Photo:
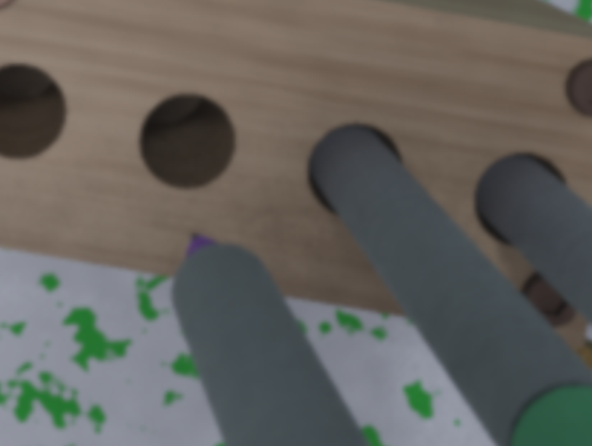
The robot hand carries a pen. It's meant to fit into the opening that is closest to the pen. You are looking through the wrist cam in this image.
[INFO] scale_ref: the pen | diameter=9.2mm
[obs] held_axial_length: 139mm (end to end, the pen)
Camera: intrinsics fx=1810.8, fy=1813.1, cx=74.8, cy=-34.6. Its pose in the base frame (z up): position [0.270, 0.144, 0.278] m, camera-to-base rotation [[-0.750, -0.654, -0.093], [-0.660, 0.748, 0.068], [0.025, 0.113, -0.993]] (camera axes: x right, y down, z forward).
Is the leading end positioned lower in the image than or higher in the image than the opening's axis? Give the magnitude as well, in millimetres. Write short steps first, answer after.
Leading end at [195, 237], opening at [187, 141]
Gap along the axis ≈ 32.2 mm
Pushed straight in, it lands at [170, 165]
Its miss has a component of 24.3 px down in the image
Scale that way ≈ 8.37 px/mm
Offset = 24.3 / 8.37 = 2.9 mm
=> 2.9 mm lower
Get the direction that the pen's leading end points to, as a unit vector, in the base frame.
[0.02, 0.02, -1.00]
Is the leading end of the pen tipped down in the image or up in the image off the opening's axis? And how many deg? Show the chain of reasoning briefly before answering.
Leading end at [195, 237]
50 mm back along its center line: [280, 416]
If it were straight, that would be at [258, 417]
The difference has a component of 0.6 px up in the image
At about 13.34 px/mm, that's 0.6 / 13.34 = 0.0 mm
Its back end leans asin(0.0 / 50) = 0° that way
=> 0 deg
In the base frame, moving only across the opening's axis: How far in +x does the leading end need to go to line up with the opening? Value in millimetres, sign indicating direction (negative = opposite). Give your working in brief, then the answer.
Move right ≈ 1.9 mm, along [-0.75, -0.66, 0.00]
Move down in the image ≈ -2.9 mm, along [-0.66, 0.75, 0.00]
x: 1.9 × -0.75 + -2.9 × -0.66 = 0.5 mm
=> +0.5
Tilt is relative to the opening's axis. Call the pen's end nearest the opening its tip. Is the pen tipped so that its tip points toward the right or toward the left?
Its tip points toward the left.
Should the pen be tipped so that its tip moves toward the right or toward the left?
Its tip should move toward the right.
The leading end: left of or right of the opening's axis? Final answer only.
Left
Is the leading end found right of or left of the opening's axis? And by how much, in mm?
1.9 mm left
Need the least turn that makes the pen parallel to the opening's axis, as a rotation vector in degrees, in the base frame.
[-1, 1, 0]
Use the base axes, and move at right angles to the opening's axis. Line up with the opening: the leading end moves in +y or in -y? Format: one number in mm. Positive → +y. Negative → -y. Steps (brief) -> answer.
Move right ≈ 1.9 mm, along [-0.75, -0.66, 0.00]
Move down in the image ≈ -2.9 mm, along [-0.66, 0.75, 0.00]
y: 1.9 × -0.66 + -2.9 × 0.75 = -3.4 mm
=> -3.4
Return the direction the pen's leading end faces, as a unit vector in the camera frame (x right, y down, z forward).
[-0.06, -0.11, 0.99]
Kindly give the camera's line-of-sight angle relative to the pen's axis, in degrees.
17
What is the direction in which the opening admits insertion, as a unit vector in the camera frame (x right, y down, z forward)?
[-0.02, -0.11, 0.99]
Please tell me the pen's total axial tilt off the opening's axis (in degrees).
2
